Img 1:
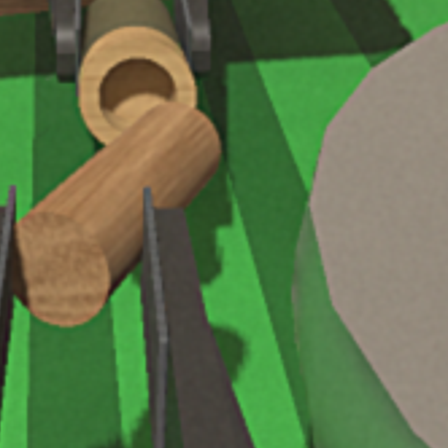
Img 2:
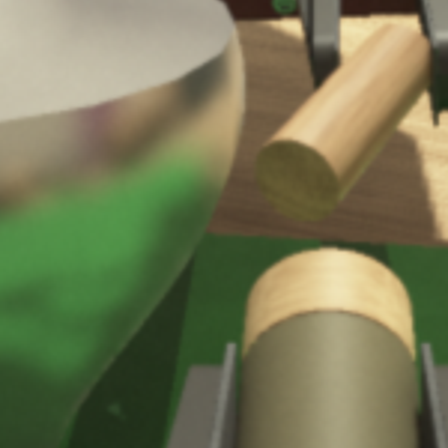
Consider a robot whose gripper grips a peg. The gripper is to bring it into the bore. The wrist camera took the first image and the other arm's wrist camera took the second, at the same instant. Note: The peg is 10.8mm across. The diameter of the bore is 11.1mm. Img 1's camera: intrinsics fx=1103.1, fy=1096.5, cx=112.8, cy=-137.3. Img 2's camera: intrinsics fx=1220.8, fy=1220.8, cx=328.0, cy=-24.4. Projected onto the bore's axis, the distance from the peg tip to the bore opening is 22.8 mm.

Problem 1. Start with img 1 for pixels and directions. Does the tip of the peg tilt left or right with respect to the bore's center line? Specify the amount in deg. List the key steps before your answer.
Tip at (177, 145)
30 mm back along its center line: (71, 252)
If it were straight, that would be at (203, 250)
The difference has a component of 130.9 px left
At about 10.71 px/mm, that's 130.9 / 10.71 = 12.2 mm
Its back end leans asin(12.2 / 30) = 24° that way, so its tip points right
Answer: Right, 24°
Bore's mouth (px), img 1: (137, 96)
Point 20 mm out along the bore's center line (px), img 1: (144, 141)
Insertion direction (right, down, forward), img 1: [-0.02, -0.07, 1.00]
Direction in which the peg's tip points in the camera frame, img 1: [0.39, -0.10, 0.92]
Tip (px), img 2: (296, 180)
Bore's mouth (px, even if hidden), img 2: (328, 316)
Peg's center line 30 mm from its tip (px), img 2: (391, 70)
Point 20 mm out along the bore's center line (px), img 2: (328, 197)
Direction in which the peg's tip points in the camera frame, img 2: [-0.41, 0.36, -0.84]
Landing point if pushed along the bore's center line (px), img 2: (290, 313)
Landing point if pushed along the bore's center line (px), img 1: (164, 93)
